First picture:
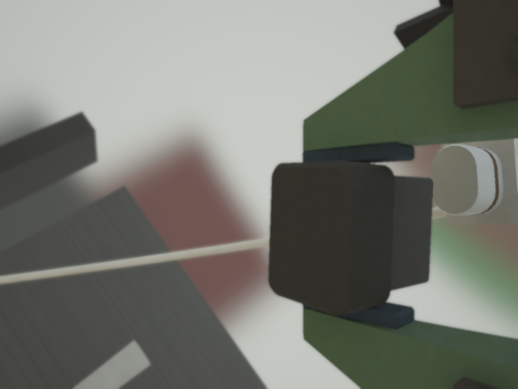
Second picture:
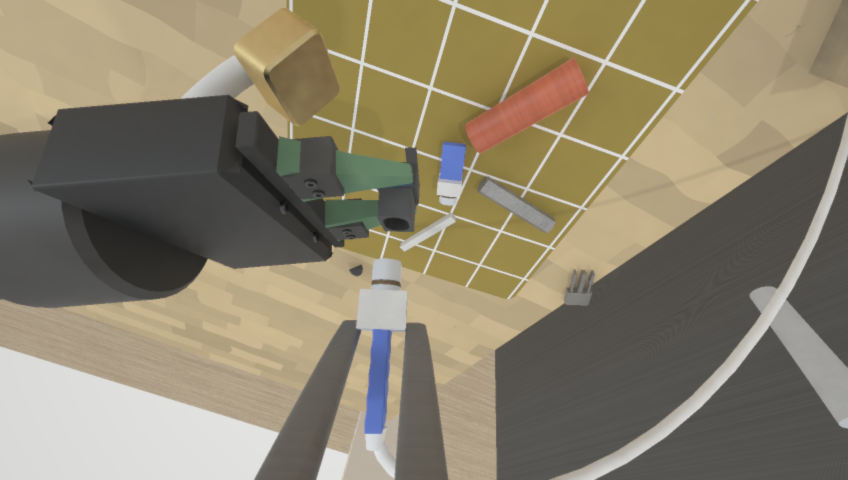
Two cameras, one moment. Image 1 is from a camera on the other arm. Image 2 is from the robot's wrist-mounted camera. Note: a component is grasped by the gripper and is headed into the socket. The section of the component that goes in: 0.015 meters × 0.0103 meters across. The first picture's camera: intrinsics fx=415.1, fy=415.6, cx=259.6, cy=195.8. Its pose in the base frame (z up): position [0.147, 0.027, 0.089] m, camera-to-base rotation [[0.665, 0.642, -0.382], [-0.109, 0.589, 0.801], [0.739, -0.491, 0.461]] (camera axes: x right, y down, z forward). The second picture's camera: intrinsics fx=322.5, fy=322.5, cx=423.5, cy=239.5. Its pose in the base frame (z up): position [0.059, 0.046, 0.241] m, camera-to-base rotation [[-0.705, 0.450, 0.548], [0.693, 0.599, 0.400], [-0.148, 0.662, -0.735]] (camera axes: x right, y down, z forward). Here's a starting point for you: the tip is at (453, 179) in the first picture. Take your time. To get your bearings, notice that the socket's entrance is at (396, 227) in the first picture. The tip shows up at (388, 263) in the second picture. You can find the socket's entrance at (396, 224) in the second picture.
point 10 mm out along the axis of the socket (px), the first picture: (425, 225)
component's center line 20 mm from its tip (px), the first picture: (494, 182)
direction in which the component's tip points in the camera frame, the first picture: [-0.78, 0.00, -0.62]
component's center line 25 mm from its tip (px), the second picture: (382, 332)
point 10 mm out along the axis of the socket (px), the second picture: (394, 247)
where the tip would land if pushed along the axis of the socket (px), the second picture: (391, 216)
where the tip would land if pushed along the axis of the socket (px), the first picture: (401, 176)
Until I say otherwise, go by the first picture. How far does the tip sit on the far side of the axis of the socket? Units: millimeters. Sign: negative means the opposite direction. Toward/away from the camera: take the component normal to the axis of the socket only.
-1.0
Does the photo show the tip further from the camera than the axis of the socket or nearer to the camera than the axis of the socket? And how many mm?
1.0 mm nearer
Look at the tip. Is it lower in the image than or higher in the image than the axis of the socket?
higher
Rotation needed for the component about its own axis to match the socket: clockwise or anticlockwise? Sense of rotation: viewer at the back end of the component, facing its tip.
anticlockwise
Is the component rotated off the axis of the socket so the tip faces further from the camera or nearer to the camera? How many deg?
0°
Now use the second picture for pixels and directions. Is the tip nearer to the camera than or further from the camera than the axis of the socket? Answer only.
nearer
